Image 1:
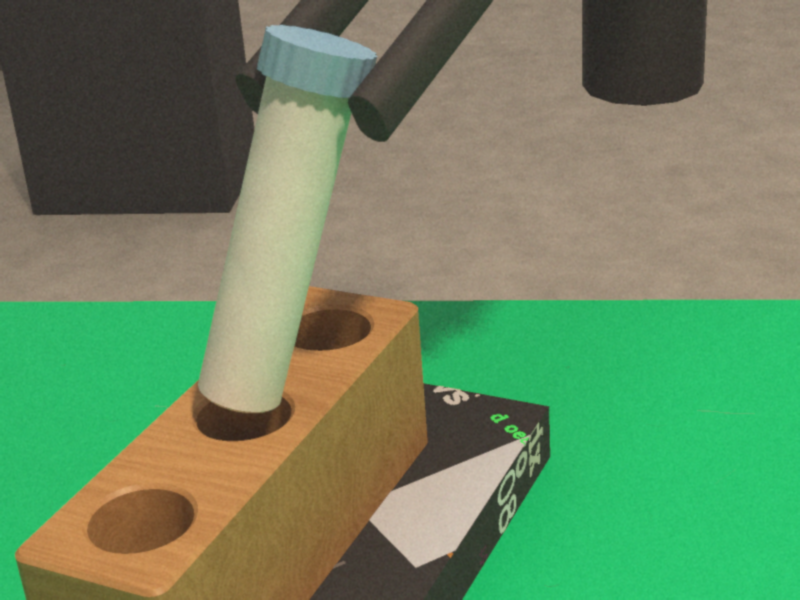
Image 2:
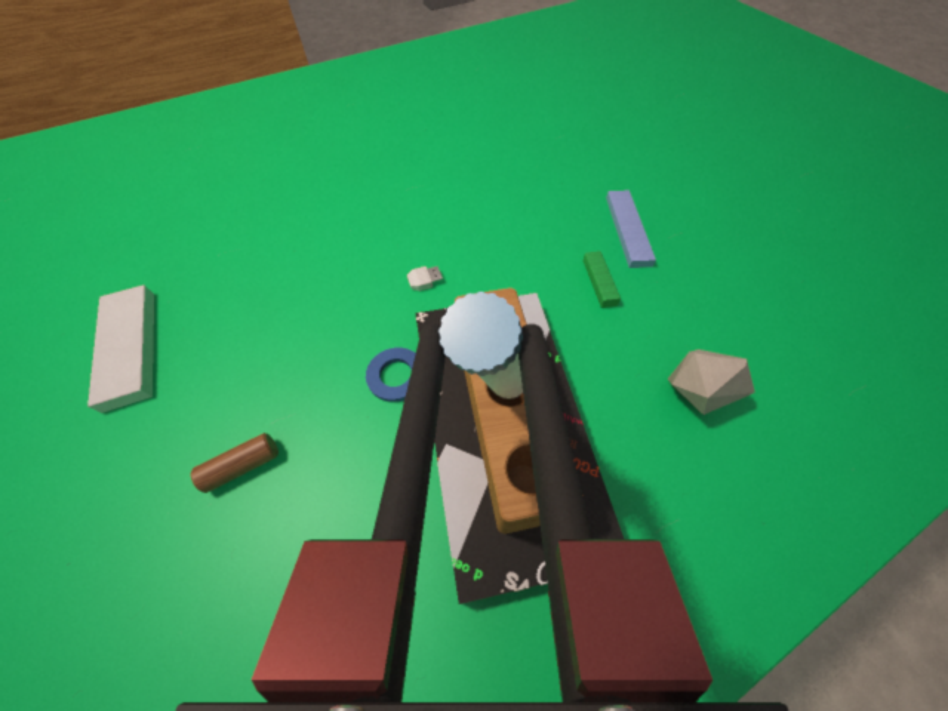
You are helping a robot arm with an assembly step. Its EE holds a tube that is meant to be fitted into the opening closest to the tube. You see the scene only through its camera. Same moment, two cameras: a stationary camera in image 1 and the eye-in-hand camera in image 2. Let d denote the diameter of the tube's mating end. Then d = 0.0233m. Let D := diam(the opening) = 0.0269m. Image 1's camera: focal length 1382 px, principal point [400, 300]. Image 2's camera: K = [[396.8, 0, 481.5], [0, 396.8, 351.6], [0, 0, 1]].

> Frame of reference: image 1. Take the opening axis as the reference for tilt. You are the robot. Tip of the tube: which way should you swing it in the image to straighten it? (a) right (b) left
a

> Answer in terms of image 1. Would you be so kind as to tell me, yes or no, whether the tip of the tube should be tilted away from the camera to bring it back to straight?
Yes

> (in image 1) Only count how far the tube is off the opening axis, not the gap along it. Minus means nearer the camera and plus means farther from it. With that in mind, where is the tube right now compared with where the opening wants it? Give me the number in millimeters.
-1.0 mm

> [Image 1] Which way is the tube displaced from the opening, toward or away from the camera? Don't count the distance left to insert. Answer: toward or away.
toward

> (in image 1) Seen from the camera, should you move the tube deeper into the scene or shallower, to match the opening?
Deeper
